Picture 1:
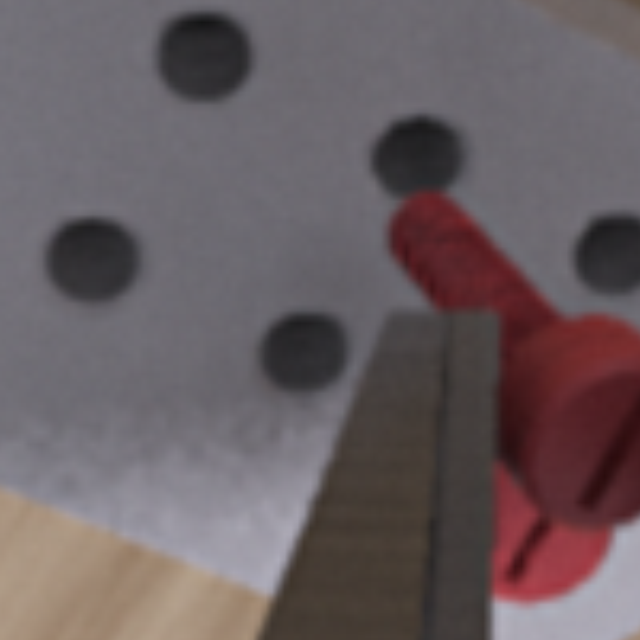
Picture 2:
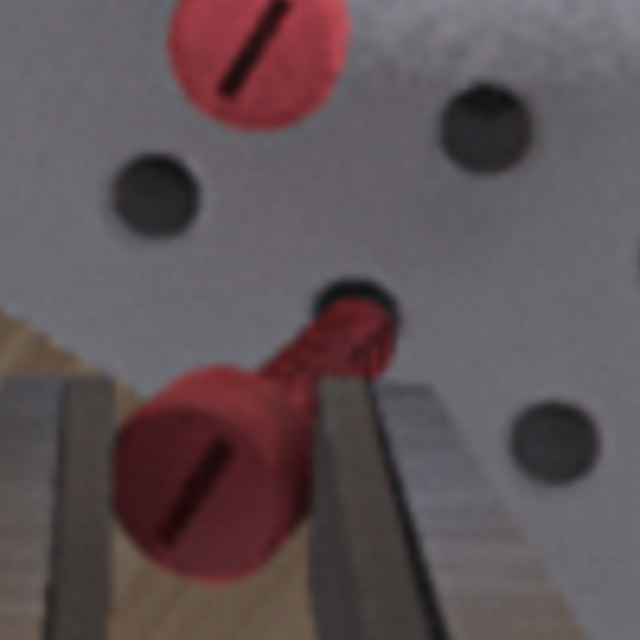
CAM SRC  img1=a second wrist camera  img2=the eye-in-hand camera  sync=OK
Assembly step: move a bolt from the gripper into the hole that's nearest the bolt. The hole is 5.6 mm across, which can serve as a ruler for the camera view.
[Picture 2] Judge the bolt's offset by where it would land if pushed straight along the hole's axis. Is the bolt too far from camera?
No

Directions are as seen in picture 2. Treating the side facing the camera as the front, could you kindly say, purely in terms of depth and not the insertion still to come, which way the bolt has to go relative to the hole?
Toward the back

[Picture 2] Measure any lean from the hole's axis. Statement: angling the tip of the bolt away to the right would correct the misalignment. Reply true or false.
false
